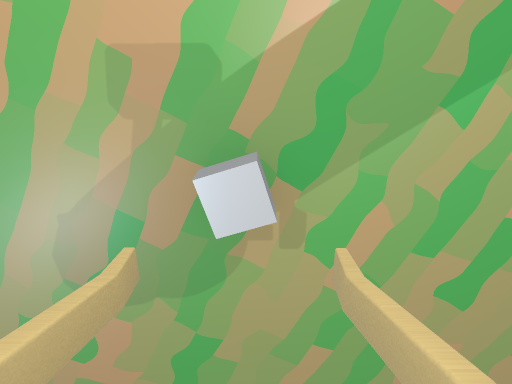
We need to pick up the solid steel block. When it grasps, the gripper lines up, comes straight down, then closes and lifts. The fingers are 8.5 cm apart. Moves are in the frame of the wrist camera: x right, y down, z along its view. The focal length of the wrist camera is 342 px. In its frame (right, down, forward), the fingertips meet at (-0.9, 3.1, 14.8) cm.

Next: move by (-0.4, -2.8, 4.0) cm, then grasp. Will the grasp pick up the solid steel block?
No.

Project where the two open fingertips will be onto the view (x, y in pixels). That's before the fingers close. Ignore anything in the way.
(155, 198) and (309, 199)

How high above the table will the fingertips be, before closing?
2.4 cm
